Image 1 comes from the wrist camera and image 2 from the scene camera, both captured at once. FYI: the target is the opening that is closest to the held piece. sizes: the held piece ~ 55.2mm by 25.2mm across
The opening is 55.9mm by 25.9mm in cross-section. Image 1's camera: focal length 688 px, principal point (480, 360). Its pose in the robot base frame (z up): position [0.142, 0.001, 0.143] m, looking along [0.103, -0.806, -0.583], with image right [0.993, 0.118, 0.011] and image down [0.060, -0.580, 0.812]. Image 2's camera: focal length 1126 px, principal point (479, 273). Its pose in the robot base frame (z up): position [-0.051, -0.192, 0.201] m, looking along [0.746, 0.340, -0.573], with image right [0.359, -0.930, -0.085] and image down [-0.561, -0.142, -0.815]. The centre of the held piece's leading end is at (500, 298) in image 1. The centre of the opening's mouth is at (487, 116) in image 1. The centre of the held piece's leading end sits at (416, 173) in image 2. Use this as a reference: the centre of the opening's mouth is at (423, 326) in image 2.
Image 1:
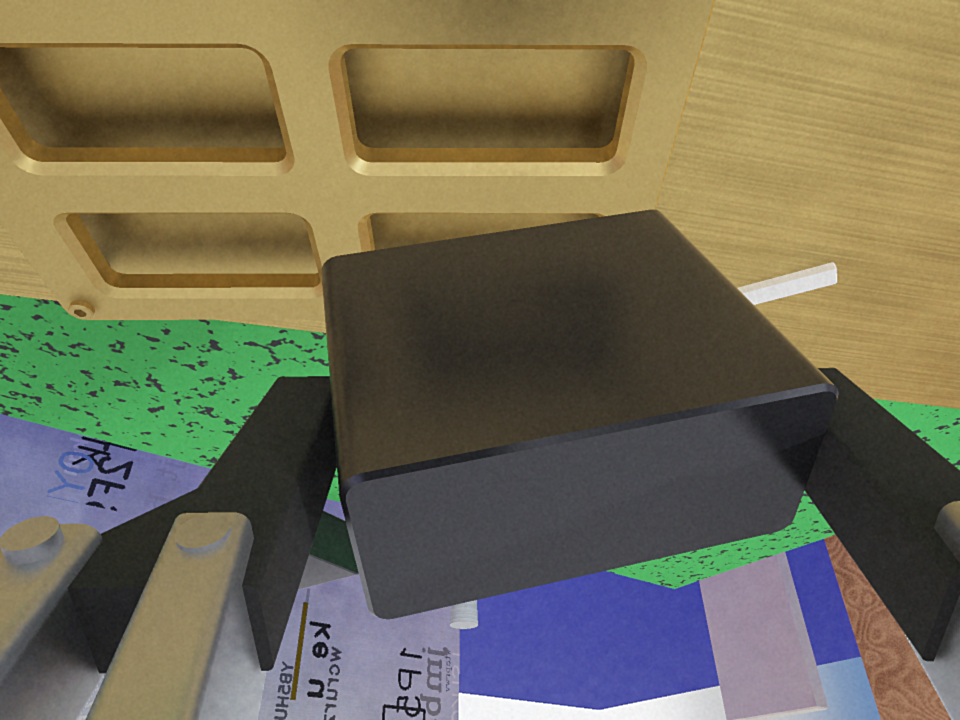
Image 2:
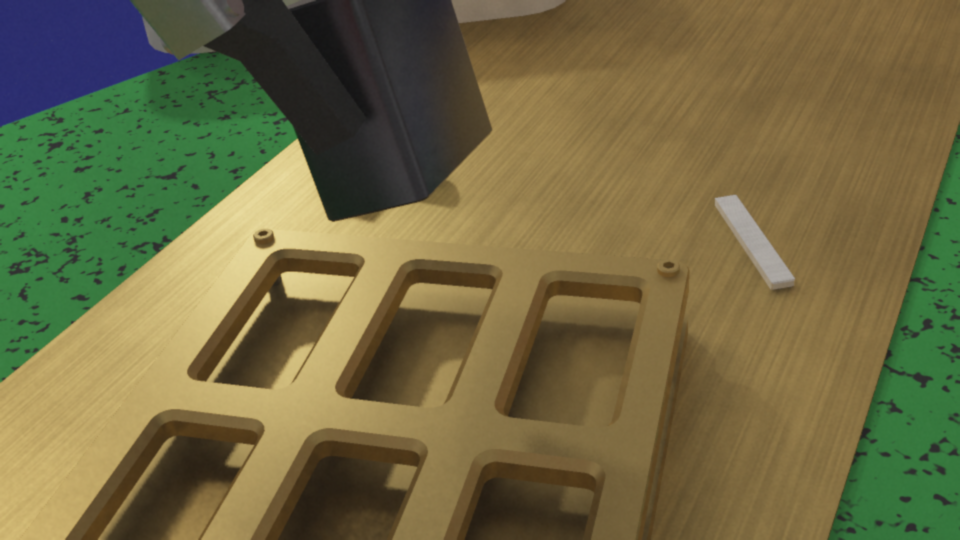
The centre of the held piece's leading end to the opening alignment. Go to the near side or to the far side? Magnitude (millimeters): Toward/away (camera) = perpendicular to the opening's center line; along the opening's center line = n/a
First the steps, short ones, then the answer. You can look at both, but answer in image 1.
Image 1: leading end at (500, 298), opening at (487, 116)
Image 2: leading end at (416, 173), opening at (423, 326)
Let g be the gap along the axis, d the offset away from image 1's camera, and s the offset to the right in image 1
s ≈ 1.3 mm
In image 1 it looks 28.5 mm out along the axis: 0.57 g + 0.82 d - 0.01 s = 28.5
In image 2 it looks 36.2 mm out along the axis: 0.8 g - 0.2 d + 0.57 s = 36.2
Solving: g = 45.2 mm, d = 3.4 mm
Final answer: 3.4 mm to the near side
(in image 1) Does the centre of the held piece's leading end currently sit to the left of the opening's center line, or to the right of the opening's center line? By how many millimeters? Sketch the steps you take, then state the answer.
Leading end at (500, 298), opening at (487, 116)
Gap along the axis ≈ 45.3 mm
Pushed straight in, it lands at (494, 129)
Its miss has a component of 6.6 px right
Scale that way ≈ 4.96 px/mm
Offset = 6.6 / 4.96 = 1.3 mm
Final answer: 1.3 mm right
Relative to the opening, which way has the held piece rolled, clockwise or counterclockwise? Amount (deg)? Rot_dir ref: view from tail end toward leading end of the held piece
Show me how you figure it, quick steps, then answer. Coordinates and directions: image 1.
Across its leading end, its midline runs from (336, 325) to (653, 274)
Matched to the opening, that would run from (336, 322) to (653, 277)
So it's rolled about 1° counterclockwise
Final answer: 1° counterclockwise
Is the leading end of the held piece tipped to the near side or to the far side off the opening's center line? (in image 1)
far side
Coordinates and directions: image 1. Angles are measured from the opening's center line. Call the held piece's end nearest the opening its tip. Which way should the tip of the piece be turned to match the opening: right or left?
Right
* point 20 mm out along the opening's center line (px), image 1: (489, 182)
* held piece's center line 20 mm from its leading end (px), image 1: (534, 372)
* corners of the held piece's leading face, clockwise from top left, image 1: (322, 259), (661, 209), (646, 331), (348, 383)
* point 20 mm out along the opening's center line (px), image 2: (414, 263)
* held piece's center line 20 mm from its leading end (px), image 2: (389, 93)
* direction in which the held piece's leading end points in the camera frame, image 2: [0.30, 0.90, 0.30]
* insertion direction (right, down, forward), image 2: [0.08, 0.82, 0.57]
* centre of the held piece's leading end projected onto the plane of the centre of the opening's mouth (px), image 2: (437, 324)
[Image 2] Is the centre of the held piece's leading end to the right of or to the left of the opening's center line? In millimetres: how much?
3.5 mm right
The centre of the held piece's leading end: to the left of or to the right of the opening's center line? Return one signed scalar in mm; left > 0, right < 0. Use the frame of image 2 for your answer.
-3.5
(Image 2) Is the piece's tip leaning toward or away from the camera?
It's leaning toward the camera.
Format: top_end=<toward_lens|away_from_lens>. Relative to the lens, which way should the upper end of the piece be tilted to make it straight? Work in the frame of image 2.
top_end=toward_lens
